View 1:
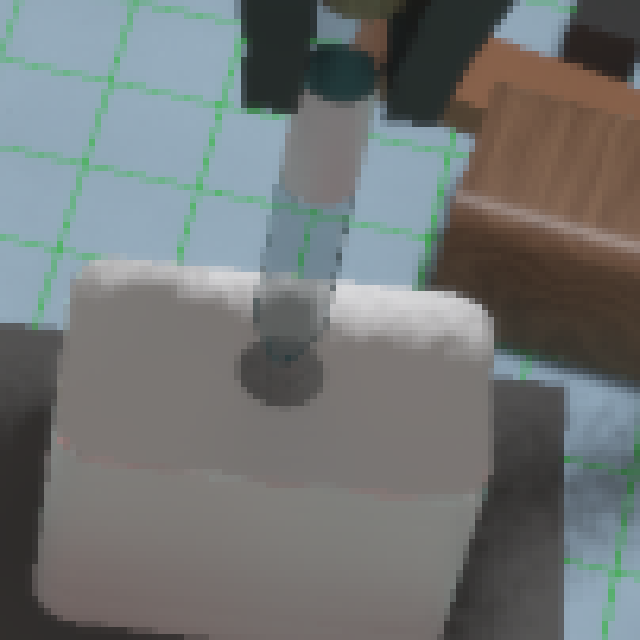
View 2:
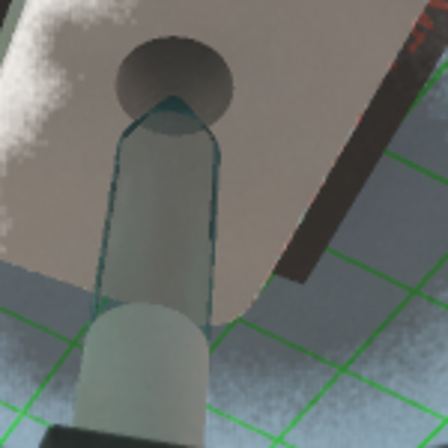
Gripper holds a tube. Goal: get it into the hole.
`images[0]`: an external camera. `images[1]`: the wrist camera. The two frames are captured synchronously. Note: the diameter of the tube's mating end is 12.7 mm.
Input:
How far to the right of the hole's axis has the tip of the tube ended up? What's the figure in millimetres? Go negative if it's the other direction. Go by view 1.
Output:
-0.4
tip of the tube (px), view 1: x=280, y=359
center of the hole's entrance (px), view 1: x=280, y=372
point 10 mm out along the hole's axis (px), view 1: x=288, y=336
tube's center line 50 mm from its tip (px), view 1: x=321, y=165
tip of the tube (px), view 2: x=173, y=105
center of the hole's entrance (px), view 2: x=173, y=86
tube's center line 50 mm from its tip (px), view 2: x=144, y=366
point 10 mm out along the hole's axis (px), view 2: x=169, y=128
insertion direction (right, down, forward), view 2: [0.21, -0.56, 0.80]
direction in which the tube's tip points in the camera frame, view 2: [0.22, -0.56, 0.80]
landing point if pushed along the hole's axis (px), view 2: x=175, y=90
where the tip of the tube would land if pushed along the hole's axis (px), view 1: x=277, y=373
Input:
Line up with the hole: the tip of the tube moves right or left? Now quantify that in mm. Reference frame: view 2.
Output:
left, 0.2 mm
